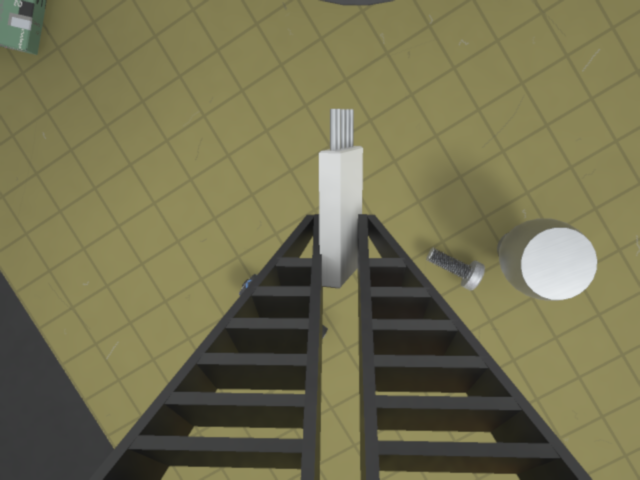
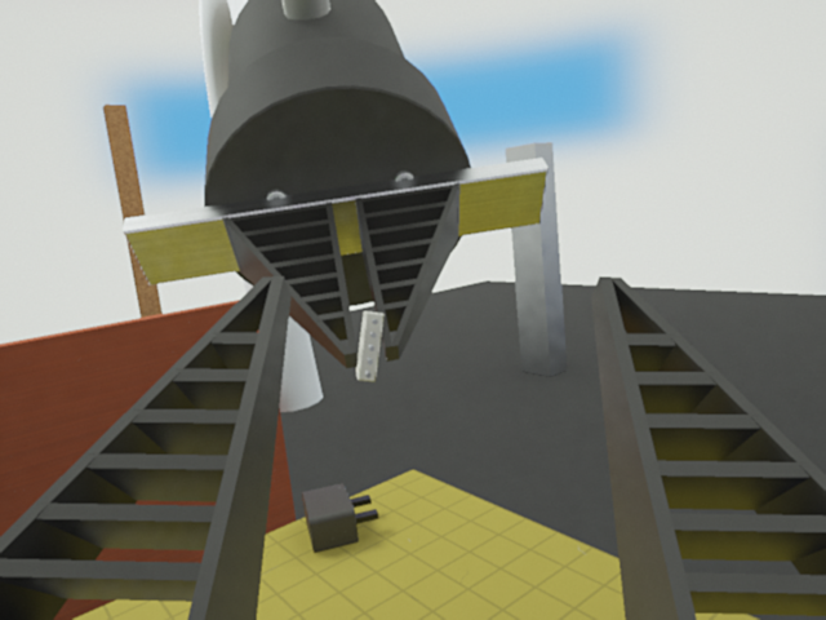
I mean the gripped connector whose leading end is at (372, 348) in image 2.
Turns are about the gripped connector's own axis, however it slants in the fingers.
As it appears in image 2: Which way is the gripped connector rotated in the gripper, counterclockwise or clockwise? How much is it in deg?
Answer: clockwise, 17 degrees

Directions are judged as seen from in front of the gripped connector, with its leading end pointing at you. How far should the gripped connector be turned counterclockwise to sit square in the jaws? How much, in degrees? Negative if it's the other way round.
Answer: 17

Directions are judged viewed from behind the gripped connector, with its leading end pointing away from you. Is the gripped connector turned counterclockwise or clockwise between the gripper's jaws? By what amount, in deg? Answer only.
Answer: counterclockwise, 17 degrees
